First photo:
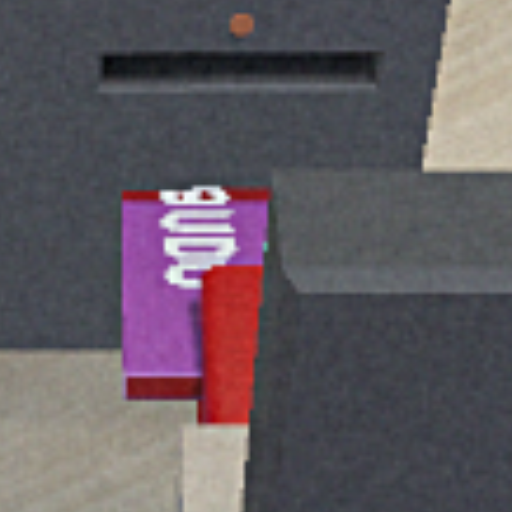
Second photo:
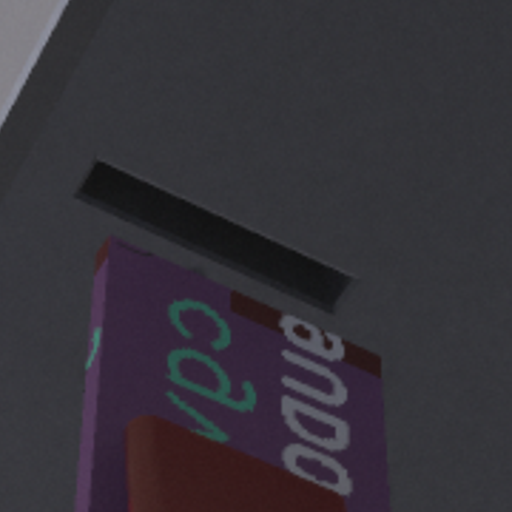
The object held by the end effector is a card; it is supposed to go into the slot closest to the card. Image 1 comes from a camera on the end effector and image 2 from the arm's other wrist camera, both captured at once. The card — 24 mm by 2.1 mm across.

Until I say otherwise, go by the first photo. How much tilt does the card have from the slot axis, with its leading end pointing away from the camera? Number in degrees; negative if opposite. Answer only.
9

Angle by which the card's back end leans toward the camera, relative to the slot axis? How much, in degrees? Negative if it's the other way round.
9

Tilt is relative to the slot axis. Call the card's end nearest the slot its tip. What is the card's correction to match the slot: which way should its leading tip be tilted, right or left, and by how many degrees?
Right, 2 degrees

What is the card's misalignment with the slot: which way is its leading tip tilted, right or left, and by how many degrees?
Left, 2 degrees

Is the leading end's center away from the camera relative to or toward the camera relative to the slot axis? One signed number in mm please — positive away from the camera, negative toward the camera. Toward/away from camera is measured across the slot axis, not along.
3.3

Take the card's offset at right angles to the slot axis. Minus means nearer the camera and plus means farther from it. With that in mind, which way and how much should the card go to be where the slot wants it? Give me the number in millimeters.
-3.3 mm
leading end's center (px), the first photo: (261, 199)
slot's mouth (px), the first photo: (237, 71)
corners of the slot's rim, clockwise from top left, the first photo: (101, 57), (379, 55), (374, 86), (100, 87)
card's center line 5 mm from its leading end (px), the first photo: (266, 224)
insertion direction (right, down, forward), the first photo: [0.07, -0.70, 0.71]
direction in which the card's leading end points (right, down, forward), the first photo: [0.07, -0.58, 0.81]
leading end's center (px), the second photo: (240, 304)
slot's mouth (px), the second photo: (218, 237)
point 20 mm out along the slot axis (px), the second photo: (238, 368)
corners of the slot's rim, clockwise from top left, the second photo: (97, 162), (354, 280), (332, 309), (79, 194)
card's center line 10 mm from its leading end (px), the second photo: (239, 390)
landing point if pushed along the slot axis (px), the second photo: (222, 200)
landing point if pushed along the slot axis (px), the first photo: (252, 101)

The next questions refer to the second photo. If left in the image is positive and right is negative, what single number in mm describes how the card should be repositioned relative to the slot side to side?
+0.8 mm

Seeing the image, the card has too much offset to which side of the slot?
The right
